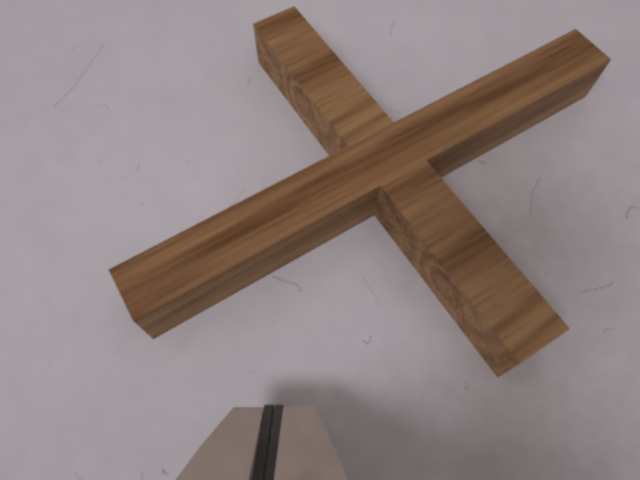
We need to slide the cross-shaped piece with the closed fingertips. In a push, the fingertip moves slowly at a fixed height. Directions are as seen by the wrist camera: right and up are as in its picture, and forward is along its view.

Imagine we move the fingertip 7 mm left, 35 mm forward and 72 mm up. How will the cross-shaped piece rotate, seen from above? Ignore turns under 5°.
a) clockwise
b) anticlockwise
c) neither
a
